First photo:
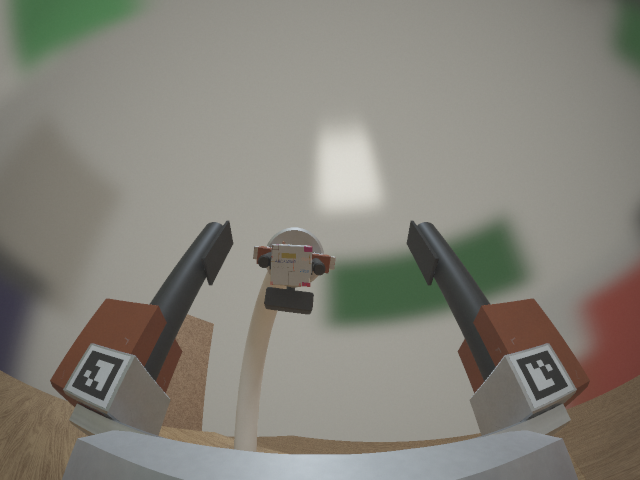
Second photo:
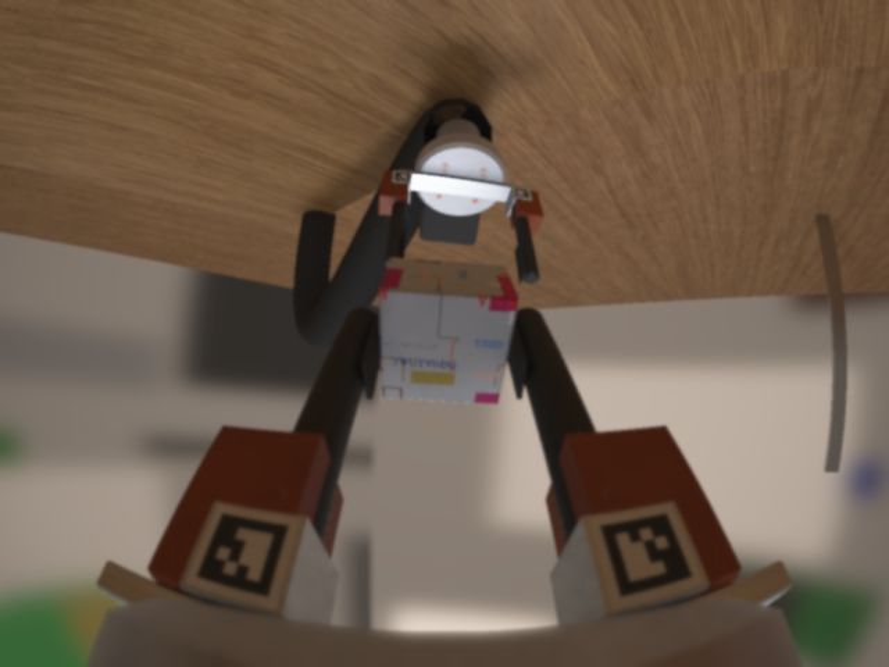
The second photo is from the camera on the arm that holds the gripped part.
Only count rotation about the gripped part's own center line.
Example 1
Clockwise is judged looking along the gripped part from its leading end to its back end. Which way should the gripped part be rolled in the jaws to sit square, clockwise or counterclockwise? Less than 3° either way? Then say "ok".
Clockwise

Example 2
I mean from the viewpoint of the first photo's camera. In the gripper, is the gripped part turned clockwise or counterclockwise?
Counterclockwise

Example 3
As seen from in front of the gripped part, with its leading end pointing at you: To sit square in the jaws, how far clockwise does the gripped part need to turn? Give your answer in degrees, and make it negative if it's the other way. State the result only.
4

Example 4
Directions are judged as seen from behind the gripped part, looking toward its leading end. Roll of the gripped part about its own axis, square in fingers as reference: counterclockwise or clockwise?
Clockwise
